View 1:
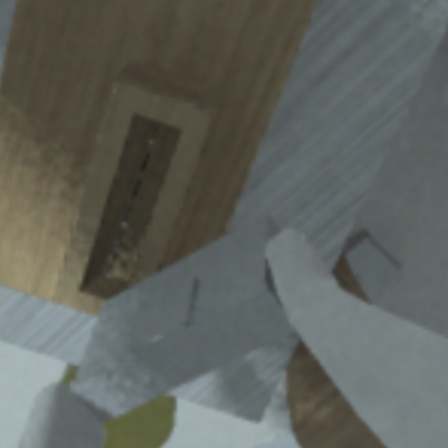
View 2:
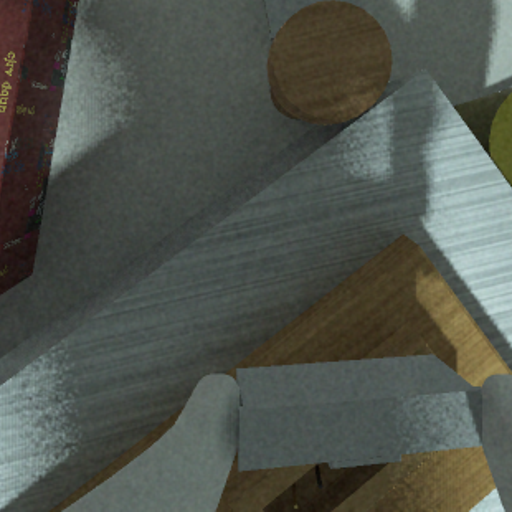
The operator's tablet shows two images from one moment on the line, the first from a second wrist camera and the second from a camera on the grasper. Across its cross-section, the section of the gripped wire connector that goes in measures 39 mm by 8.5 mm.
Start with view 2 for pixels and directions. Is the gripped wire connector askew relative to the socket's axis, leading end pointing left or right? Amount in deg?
5° left
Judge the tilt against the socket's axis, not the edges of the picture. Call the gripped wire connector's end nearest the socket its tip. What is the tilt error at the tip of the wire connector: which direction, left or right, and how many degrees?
Left, 5°
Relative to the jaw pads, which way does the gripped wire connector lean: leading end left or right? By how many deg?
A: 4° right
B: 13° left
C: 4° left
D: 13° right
B
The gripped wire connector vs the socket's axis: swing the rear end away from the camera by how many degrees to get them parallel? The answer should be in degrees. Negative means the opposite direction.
1
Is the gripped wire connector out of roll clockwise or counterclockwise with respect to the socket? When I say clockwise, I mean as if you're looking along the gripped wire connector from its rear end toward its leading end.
clockwise
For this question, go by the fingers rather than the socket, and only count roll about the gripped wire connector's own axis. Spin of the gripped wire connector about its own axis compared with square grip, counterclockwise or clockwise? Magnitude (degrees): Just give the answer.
1° counterclockwise
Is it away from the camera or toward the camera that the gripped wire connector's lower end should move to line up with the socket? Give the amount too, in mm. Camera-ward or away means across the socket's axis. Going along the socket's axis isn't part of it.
16.8 mm away
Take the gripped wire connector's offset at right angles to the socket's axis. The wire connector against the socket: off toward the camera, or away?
toward the camera
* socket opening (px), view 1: (127, 214)
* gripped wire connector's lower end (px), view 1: (193, 275)
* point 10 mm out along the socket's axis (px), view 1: (118, 238)
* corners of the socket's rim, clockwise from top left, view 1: (133, 112), (182, 129), (122, 305), (78, 291)
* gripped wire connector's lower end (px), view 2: (337, 383)
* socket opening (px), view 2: (357, 460)
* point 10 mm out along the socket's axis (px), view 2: (365, 484)
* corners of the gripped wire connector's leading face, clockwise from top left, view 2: (236, 368), (433, 353), (433, 397), (236, 415)
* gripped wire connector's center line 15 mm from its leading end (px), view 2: (353, 408)
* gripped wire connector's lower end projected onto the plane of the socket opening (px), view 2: (335, 377)
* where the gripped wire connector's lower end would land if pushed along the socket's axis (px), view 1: (194, 267)
